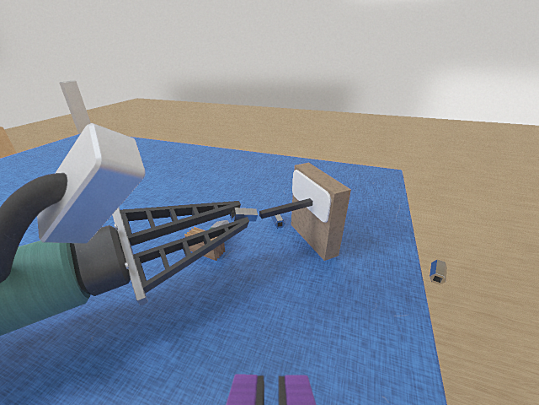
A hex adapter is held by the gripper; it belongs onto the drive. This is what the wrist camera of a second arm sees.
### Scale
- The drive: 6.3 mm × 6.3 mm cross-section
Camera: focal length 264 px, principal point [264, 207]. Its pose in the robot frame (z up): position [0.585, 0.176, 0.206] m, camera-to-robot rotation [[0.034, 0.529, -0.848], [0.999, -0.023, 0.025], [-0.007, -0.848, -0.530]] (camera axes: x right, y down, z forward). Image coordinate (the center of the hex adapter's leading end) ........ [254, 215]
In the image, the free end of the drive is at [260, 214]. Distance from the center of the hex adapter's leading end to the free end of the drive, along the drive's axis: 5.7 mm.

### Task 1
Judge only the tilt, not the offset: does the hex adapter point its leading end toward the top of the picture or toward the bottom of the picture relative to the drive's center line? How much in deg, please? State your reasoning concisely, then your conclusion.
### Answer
Leading end at [254, 215]
20 mm back along its center line: [236, 214]
If it were straight, that would be at [235, 220]
The difference has a component of 5.3 px toward the top of the picture
At about 1.05 px/mm, that's 5.3 / 1.05 = 5.0 mm
Its back end leans asin(5.0 / 20) = 14° that way, so its leading end points toward the bottom of the picture
Answer: down, 14°
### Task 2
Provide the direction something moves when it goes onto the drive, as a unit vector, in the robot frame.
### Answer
[-0.38, 0.92, 0.00]
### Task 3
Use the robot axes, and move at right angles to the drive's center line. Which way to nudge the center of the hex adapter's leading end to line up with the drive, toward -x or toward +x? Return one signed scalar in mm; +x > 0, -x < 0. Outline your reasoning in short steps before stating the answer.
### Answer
Move toward the bottom of the picture ≈ 1.2 mm, along [0.54, 0.22, -0.81]
Move further from the camera ≈ -0.3 mm, along [-0.75, -0.31, -0.58]
x: 1.2 × 0.54 + -0.3 × -0.75 = 0.9 mm
Answer: 0.9
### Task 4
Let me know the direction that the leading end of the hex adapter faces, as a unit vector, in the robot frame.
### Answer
[-0.38, 0.87, -0.32]
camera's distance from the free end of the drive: 26.3 cm
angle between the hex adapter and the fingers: 20°
